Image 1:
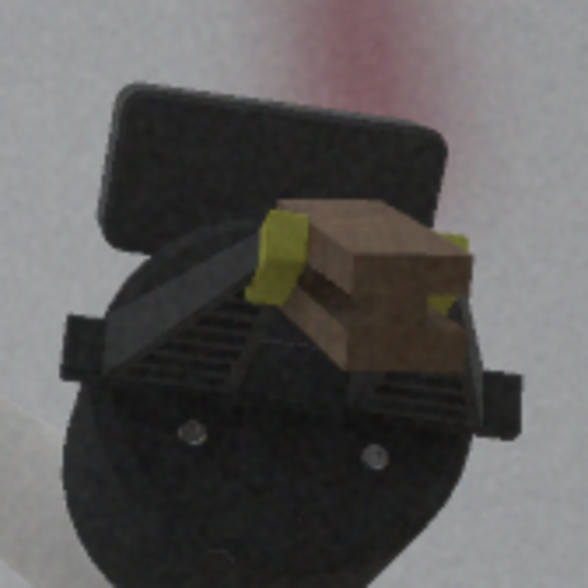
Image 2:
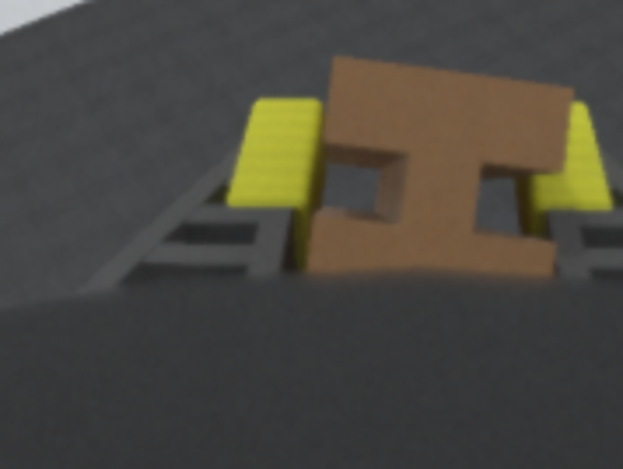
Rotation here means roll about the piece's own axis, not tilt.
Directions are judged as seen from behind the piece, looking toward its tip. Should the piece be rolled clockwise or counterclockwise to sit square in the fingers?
Counterclockwise

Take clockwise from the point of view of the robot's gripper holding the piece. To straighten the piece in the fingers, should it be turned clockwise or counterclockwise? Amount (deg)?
Counterclockwise, 6°

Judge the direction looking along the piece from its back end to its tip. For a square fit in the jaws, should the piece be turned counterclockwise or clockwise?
Counterclockwise
